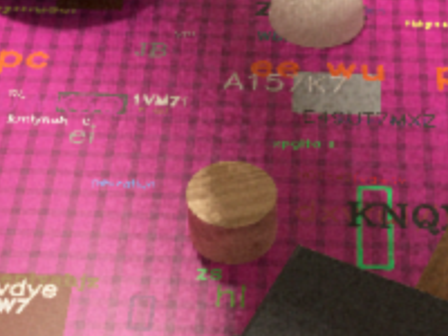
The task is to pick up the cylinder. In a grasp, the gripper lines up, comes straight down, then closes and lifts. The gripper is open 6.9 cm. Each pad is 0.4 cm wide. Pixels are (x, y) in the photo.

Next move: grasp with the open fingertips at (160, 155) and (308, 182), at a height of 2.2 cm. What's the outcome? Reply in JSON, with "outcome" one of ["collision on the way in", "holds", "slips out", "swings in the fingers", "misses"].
{"outcome": "slips out"}
